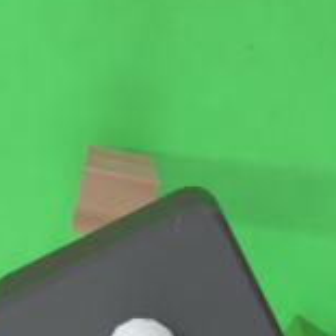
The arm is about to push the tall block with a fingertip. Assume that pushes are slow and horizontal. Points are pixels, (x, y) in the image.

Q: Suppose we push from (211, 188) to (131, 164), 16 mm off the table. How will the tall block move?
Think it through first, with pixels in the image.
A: In the image, it goes mostly left.
The center of mass is at (114, 190). Projected to the push's height, it's at (114, 181).
The push's line passes above the center of mass.
Pushing left, above the center of mass, turns it counterclockwise.
Answer: It slides, and turns counterclockwise by about 30° (seen from above).
